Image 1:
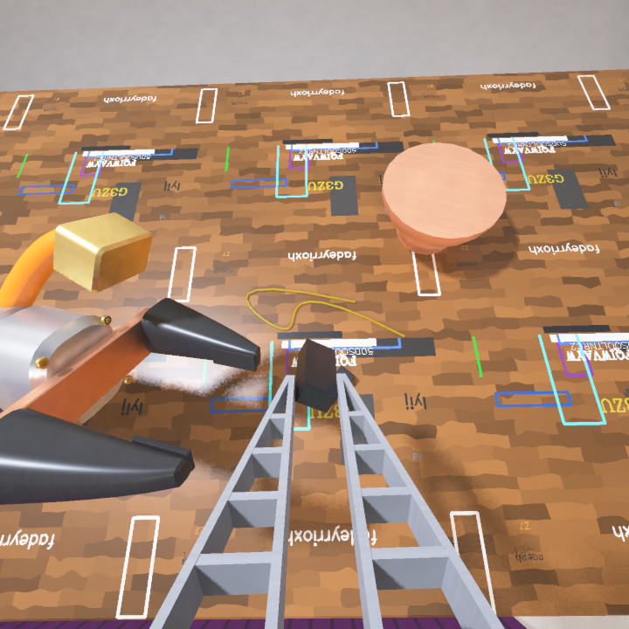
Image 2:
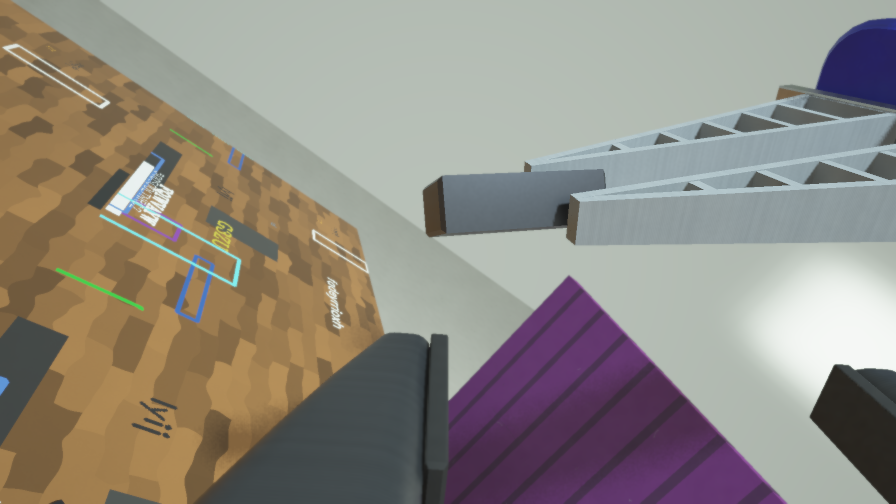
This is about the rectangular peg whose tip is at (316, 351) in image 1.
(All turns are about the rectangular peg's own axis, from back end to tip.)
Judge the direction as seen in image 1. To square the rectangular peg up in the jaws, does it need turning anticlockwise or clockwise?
Anticlockwise

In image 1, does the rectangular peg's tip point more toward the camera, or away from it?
Away

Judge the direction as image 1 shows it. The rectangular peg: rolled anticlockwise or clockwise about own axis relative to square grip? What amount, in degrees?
Clockwise, 28 degrees

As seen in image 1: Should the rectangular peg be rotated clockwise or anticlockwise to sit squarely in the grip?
Anticlockwise
